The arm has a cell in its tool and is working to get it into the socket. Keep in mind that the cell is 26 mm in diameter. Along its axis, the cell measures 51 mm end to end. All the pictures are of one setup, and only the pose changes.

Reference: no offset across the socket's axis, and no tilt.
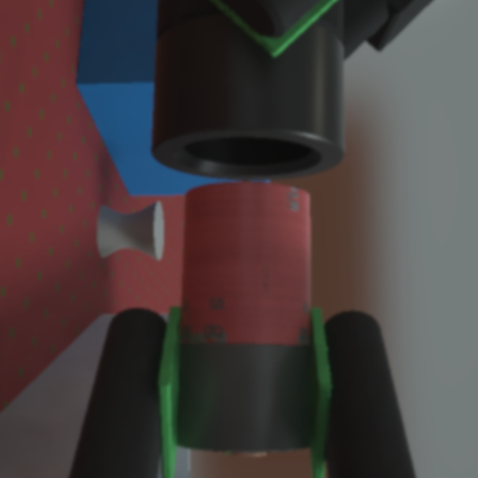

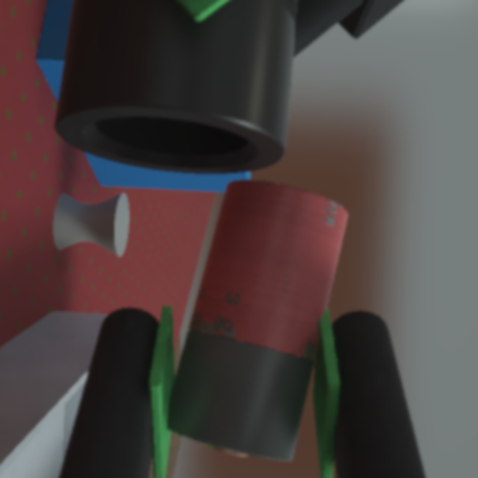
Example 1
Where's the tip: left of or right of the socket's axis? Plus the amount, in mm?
Right, 23 mm
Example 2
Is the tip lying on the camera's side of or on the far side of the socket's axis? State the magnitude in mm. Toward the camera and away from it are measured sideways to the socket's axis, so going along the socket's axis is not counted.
Far side, 26 mm
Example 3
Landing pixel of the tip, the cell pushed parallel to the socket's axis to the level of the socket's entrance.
x=288, y=189
